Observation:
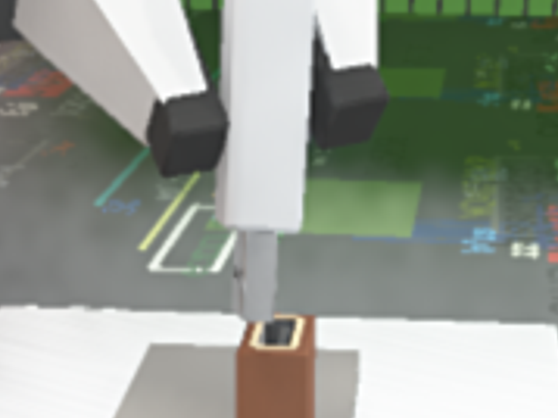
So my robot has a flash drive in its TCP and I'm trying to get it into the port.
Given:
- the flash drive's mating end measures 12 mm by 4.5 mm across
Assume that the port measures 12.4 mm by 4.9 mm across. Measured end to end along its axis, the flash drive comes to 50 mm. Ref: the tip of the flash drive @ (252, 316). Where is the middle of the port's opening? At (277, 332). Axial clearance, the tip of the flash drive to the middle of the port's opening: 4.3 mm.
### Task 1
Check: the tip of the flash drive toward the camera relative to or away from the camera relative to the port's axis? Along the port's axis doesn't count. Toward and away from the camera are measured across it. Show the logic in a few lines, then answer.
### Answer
Tip at (252, 316), port at (277, 332)
Gap along the axis ≈ 4.3 mm
Pushed straight in, it lands at (251, 346)
Its miss has a component of 14.9 px toward the camera
Scale that way ≈ 2.28 px/mm
Offset = 14.9 / 2.28 = 6.5 mm
Answer: toward

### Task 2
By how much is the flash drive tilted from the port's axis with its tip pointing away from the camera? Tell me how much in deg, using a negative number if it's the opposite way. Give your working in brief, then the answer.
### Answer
If it were straight, the flash drive would be seen about 73° from end-on
It's seen about 83° from end-on
Its back end leans 83 - 73 = 10° away from the camera, so its tip points toward the camera
Answer: -10

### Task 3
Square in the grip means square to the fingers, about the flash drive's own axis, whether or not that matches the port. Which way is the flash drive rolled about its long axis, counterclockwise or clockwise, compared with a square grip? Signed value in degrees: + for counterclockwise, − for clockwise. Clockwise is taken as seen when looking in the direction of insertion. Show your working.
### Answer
Across its tip, its midline runs from (235, 315) to (268, 317)
Square in the fingers, that would run from (237, 316) to (266, 316)
So it's rolled about 18° clockwise
Answer: -18

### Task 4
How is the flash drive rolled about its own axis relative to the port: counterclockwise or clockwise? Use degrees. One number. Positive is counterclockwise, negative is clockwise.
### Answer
13

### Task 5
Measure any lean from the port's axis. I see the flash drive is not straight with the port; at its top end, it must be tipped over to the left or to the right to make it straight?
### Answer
It must be tipped to the left.

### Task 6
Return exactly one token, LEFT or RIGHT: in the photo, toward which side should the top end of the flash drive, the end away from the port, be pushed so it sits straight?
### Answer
LEFT
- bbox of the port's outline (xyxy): [255, 318, 298, 346]
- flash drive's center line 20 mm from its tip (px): (259, 163)
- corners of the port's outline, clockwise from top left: (264, 318), (298, 319), (291, 346), (255, 345)
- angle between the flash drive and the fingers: 41°
